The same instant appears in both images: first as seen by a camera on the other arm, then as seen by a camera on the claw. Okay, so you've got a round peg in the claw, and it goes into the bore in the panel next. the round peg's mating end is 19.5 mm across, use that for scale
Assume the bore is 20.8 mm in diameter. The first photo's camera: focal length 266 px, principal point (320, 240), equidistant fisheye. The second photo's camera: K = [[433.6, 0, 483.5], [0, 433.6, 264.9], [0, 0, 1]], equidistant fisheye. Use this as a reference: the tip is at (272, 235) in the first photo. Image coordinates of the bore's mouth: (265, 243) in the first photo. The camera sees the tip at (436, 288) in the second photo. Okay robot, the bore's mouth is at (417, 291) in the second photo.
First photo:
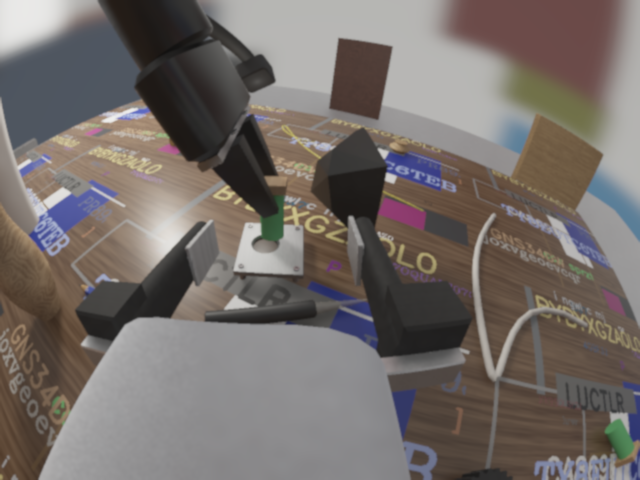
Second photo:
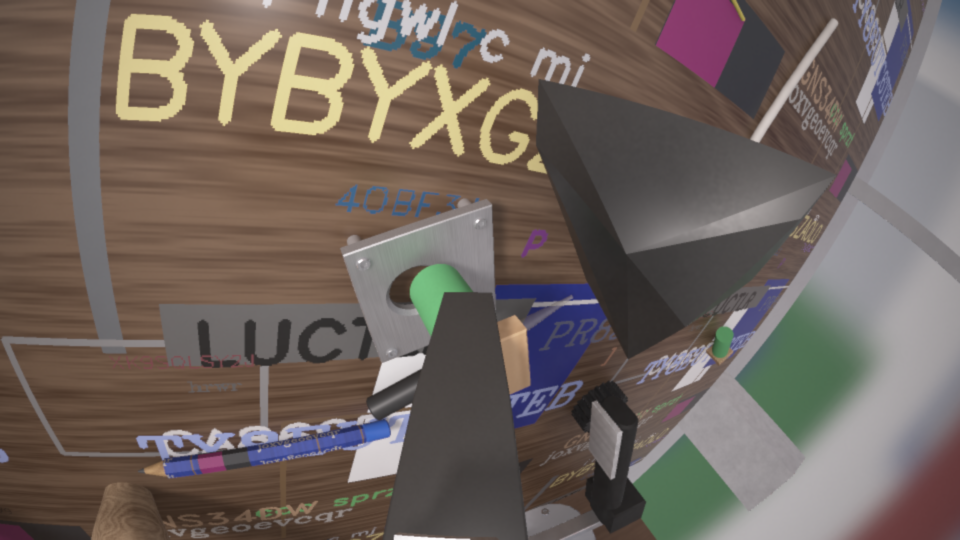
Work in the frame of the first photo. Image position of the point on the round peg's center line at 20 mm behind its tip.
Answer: (272, 213)
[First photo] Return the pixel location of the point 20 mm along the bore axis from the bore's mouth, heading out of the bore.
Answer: (264, 224)
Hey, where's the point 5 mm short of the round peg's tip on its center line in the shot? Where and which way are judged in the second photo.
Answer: (441, 295)
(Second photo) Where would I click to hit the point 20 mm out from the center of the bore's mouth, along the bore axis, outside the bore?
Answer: (438, 328)
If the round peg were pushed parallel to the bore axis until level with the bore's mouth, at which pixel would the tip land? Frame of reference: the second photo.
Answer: (430, 277)
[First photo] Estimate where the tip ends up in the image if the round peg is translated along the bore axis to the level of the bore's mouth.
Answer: (272, 240)
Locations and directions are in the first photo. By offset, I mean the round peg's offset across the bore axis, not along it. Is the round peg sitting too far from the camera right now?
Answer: Yes
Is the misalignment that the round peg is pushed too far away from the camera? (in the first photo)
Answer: Yes
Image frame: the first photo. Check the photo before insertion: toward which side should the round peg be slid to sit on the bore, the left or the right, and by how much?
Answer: The left, 6 mm
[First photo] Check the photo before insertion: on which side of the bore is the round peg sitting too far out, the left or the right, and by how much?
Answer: The right, 6 mm
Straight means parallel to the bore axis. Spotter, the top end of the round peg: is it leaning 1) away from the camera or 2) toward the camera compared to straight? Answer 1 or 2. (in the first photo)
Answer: 1
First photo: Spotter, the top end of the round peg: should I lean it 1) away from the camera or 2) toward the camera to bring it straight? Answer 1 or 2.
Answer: 2
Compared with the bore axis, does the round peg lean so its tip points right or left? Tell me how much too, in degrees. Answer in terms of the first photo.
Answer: 0.6° right
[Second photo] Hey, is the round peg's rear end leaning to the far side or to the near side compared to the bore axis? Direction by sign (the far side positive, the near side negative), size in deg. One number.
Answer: -10.4
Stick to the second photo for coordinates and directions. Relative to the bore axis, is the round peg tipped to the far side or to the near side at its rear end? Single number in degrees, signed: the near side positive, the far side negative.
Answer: 10.4
